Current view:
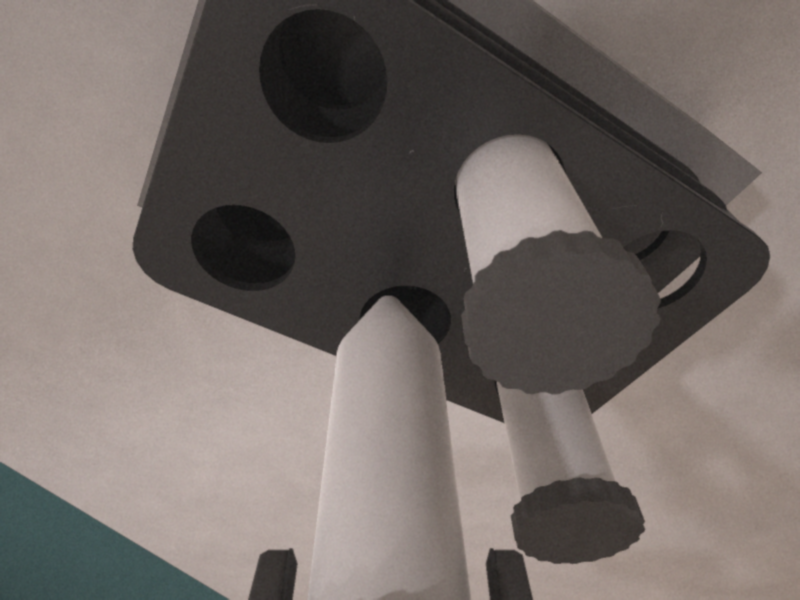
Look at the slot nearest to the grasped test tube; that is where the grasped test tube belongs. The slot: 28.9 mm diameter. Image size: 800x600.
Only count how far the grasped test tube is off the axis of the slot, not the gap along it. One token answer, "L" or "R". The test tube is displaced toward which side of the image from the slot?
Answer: L
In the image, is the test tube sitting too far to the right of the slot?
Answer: No
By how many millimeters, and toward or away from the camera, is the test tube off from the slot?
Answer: 9.2 mm toward the camera.
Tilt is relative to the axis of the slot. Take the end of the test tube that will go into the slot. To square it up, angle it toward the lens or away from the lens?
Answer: Toward the lens
